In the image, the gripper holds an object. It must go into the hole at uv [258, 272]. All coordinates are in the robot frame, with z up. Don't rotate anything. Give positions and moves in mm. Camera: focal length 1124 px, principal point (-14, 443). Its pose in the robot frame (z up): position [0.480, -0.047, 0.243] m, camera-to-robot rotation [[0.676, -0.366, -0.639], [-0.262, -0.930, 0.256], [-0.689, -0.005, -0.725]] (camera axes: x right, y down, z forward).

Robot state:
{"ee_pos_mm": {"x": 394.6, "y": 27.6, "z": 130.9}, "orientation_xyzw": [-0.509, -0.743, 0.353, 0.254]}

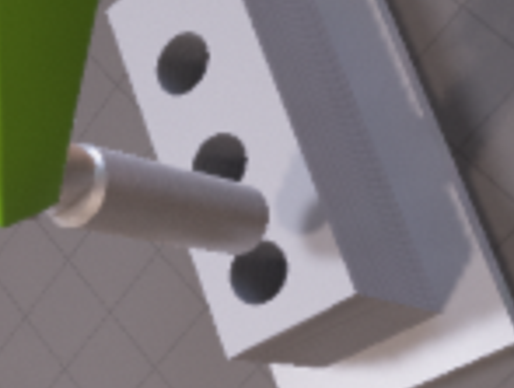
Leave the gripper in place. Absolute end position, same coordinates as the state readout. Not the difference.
{"x": 394.6, "y": 27.6, "z": 130.9}
